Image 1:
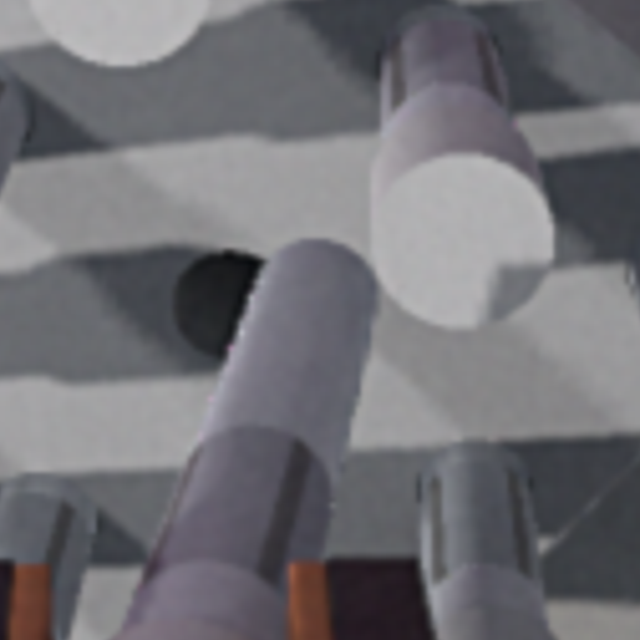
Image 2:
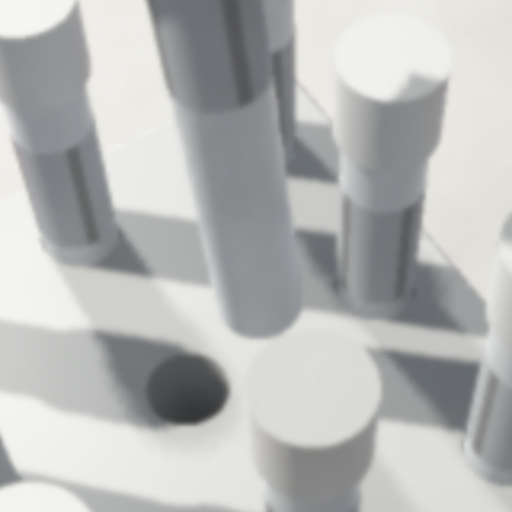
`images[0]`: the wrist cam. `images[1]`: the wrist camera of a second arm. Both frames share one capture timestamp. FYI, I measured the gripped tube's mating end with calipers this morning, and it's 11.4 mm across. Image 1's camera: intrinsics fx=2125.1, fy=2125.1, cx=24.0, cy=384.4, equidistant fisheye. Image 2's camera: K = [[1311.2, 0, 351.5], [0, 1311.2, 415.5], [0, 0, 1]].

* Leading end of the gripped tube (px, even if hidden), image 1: [318, 293]
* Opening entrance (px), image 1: [231, 305]
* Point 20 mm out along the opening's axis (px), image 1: [218, 389]
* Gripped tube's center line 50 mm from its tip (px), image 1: [241, 545]
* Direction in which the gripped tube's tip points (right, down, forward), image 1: [0.23, -0.39, 0.89]
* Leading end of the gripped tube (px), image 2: [261, 308]
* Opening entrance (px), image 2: [188, 389]
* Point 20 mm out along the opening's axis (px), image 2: [175, 311]
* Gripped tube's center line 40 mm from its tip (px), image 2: [221, 89]
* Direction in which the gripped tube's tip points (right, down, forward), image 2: [0.05, 0.52, 0.85]
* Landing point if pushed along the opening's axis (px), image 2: [264, 363]
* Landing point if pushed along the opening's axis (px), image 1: [321, 238]
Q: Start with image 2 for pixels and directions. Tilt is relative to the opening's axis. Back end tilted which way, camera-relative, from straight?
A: Away from the camera.
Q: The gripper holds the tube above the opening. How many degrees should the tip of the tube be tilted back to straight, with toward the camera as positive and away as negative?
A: -3.2°
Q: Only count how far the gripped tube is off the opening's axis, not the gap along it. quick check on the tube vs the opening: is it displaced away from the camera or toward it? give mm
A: away from the camera, 2.8 mm
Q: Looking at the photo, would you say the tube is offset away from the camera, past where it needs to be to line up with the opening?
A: Yes
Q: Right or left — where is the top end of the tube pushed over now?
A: It is pushed over to the left.
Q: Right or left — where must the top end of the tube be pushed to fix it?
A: It must be pushed to the right.
